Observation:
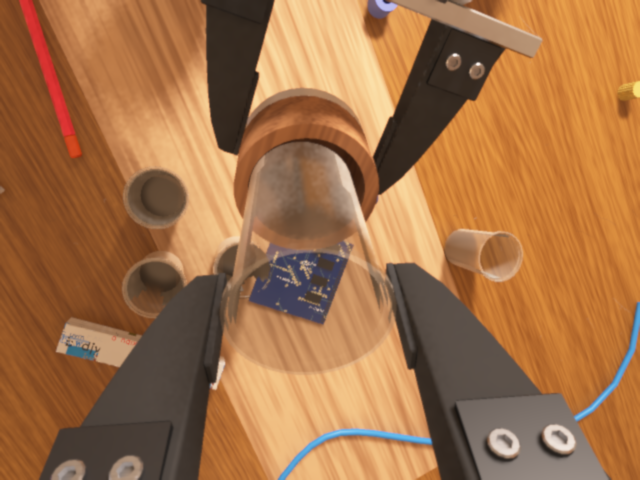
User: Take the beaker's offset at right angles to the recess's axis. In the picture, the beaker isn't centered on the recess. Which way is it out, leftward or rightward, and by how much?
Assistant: Leftward, 1.7 mm
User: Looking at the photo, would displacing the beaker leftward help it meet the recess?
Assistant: No
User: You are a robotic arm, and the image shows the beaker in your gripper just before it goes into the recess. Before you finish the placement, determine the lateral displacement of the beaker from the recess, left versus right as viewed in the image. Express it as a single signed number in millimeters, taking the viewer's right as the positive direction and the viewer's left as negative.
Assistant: -1.7 mm
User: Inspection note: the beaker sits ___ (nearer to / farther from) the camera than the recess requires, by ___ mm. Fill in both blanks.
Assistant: Nearer to, 1.7 mm
